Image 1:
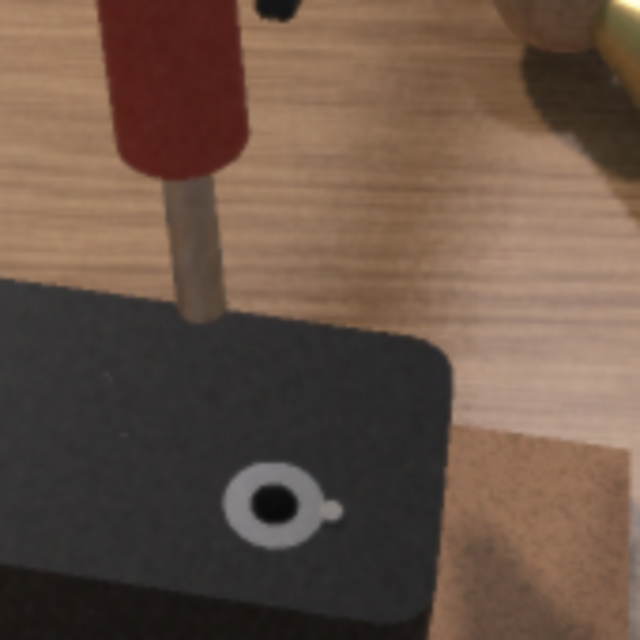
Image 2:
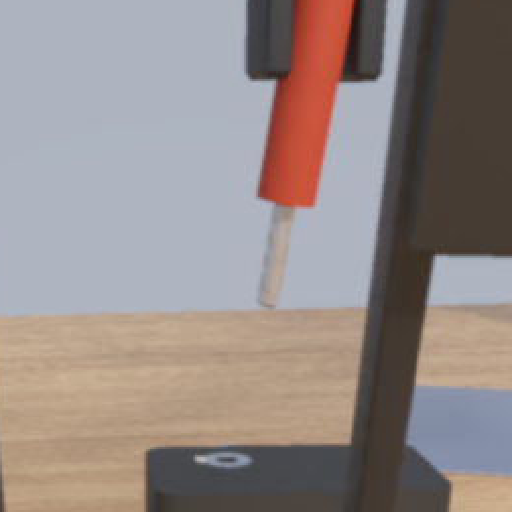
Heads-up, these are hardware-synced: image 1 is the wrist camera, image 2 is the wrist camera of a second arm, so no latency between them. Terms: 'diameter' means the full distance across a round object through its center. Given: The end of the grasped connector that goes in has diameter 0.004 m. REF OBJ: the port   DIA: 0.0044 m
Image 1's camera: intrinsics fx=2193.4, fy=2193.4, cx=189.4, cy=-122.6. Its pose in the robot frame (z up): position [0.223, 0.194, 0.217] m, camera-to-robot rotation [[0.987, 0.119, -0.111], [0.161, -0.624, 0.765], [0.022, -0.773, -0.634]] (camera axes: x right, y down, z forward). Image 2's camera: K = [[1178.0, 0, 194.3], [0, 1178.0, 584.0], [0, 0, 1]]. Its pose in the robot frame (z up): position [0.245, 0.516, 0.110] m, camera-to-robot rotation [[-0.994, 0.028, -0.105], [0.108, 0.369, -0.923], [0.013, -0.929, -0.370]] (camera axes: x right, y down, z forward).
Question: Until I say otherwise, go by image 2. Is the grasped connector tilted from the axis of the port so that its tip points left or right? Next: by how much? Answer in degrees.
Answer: Left, 8°
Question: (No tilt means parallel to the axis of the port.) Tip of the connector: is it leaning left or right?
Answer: Left.
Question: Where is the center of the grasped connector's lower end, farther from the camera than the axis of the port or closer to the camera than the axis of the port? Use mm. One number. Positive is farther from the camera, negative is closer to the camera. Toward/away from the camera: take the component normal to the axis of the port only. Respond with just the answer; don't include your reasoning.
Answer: +3.1
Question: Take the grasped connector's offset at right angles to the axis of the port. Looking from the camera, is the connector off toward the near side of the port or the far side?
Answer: Far side
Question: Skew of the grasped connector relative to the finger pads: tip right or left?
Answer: Left
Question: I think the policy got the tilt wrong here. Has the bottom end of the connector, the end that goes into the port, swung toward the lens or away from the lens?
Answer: away
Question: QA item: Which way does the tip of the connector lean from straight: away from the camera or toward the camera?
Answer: The tip leans 4° away from the camera.
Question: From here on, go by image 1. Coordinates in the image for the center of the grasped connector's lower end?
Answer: (202, 310)
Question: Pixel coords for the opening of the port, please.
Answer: (274, 504)
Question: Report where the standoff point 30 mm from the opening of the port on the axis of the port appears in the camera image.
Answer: (291, 281)
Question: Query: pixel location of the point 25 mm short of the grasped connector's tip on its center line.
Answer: (173, 62)
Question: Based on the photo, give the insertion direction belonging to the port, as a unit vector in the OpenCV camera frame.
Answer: [-0.02, 0.77, 0.63]
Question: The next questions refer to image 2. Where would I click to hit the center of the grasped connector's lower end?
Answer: (266, 305)
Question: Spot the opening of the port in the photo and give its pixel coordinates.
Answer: (226, 459)
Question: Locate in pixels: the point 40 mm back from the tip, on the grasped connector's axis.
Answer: (310, 61)
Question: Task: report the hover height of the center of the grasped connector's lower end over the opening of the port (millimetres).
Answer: 27.5 mm
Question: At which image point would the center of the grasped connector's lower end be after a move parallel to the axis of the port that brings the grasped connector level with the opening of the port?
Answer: (261, 456)
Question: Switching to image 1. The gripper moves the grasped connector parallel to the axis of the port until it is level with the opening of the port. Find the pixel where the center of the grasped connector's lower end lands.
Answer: (194, 513)
